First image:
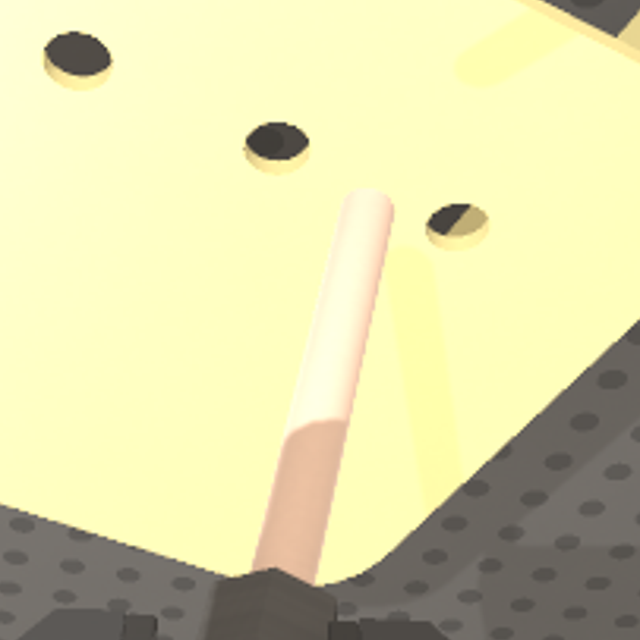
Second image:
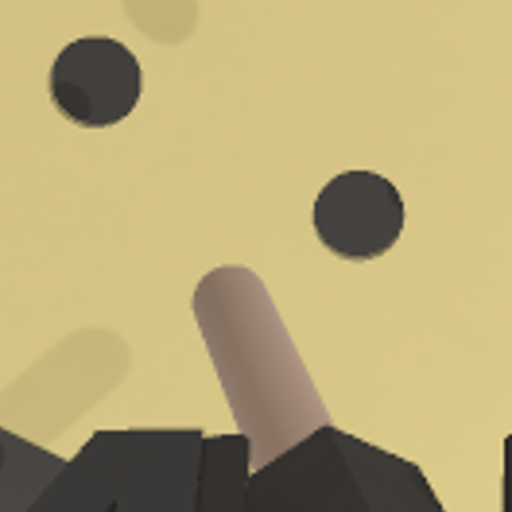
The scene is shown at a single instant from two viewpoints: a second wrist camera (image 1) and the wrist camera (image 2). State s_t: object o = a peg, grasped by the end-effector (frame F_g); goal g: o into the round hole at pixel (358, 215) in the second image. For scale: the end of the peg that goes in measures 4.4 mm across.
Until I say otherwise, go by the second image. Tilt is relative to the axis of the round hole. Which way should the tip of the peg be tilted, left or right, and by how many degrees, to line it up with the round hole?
Right, 10 degrees
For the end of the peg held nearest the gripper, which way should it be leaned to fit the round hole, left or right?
left
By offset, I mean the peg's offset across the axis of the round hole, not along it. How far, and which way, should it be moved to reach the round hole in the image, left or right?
7 mm right
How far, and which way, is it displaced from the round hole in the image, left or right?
7 mm left
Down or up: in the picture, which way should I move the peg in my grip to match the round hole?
up
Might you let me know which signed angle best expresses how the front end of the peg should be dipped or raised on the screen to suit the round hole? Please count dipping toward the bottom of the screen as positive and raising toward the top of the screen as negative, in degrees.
+3°
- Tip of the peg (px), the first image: (368, 206)
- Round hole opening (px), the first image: (277, 148)
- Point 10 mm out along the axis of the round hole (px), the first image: (275, 230)
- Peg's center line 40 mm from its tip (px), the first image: (279, 593)
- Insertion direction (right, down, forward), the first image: [0.03, -0.83, 0.56]
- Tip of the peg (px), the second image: (229, 299)
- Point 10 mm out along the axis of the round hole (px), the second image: (356, 242)
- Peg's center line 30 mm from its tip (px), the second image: (295, 449)
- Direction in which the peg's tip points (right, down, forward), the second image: [-0.28, -0.07, 0.96]
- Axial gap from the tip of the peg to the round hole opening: 11 mm
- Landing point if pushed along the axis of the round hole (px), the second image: (239, 268)
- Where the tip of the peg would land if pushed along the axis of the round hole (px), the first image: (366, 120)
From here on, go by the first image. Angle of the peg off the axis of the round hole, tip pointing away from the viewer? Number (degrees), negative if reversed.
+4
